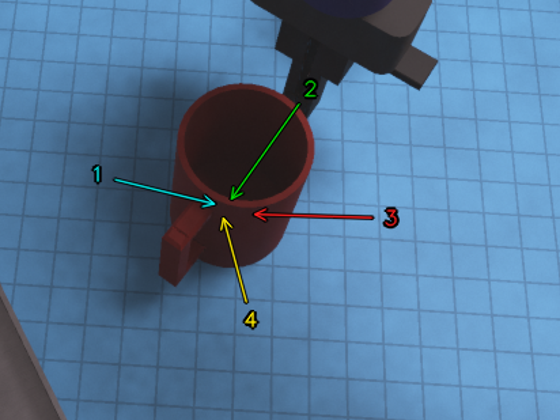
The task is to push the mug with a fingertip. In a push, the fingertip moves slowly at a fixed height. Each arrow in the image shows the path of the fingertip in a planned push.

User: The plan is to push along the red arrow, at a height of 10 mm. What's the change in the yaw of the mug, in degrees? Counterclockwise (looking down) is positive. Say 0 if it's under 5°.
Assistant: 0
